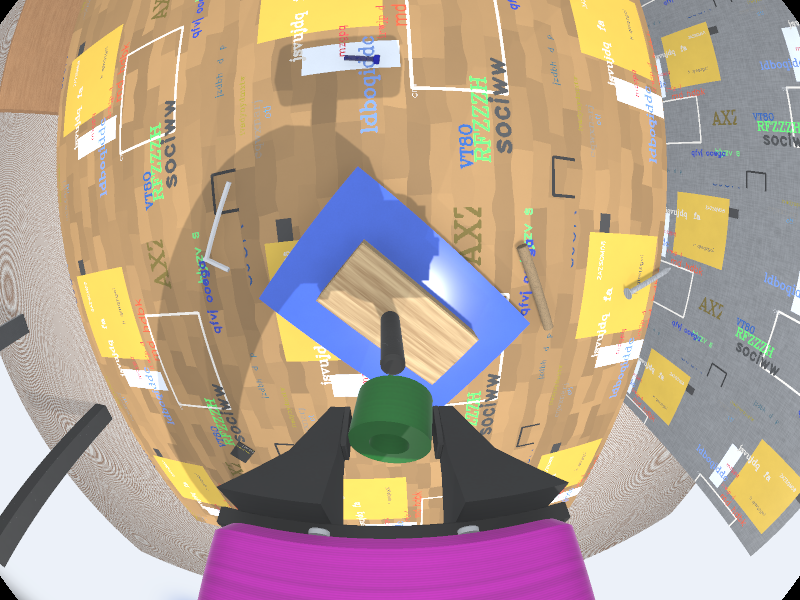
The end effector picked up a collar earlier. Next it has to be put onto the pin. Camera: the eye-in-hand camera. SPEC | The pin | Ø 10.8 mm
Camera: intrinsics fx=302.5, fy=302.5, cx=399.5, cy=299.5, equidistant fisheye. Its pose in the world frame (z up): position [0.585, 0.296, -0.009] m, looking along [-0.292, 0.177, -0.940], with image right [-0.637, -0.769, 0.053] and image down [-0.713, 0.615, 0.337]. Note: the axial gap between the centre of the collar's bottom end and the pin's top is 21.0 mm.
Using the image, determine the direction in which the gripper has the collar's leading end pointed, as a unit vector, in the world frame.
[0.07, -0.25, -0.97]
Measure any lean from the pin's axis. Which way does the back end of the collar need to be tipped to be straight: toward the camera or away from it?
The back end needs to be tipped toward the camera.
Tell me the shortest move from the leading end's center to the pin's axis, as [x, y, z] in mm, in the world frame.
[0.8, -0.6, 0.0]
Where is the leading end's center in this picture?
x=395, y=400
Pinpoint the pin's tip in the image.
x=393, y=367
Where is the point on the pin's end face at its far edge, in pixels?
x=393, y=374
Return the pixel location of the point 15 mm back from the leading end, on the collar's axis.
x=390, y=434
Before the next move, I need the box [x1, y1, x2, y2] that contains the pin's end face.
[384, 359, 401, 374]
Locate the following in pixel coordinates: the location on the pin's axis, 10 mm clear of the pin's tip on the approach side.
x=393, y=380
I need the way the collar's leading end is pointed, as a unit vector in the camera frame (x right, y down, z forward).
[0.09, -0.53, 0.84]
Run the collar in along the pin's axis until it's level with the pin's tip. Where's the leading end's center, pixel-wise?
x=393, y=369
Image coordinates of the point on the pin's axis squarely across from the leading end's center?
x=395, y=397
